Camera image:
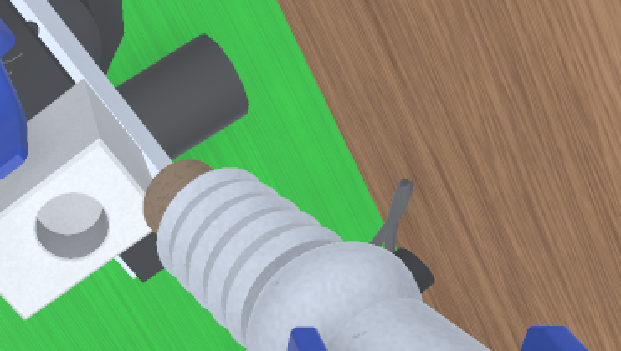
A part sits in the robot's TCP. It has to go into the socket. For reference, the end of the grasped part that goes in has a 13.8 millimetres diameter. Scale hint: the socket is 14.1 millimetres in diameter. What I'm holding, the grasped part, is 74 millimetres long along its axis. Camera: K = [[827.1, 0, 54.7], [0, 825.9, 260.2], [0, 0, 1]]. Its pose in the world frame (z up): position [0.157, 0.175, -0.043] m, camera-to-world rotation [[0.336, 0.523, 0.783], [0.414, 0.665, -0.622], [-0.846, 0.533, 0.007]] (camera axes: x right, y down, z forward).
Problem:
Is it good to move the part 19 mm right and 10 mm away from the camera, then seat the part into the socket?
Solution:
No. That move goes the wrong way. Swing the part's tail end 17.8° left and 7.5° toward the camera, pivoting on its leading end. Move the part 19 mm left and 10 mm away from the camera. Then guide it straight in.
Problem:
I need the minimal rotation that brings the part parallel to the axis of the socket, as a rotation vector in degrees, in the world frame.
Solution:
[15, 5, 11]
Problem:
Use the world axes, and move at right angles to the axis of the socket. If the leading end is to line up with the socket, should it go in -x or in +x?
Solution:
+x
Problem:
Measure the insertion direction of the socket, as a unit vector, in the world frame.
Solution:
[0.42, -0.88, -0.21]
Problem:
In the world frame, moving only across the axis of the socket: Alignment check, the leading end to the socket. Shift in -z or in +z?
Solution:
+z
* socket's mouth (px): (72,227)
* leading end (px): (178,197)
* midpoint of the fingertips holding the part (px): (414,348)
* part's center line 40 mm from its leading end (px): (336,331)
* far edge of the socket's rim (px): (81,258)
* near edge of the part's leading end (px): (173,163)
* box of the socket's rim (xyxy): [35, 194, 108, 259]
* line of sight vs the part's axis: 40.1°
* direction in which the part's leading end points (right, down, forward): [-0.37, -0.48, 0.79]
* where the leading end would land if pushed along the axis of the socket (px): (159,152)
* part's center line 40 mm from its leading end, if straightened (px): (238,334)
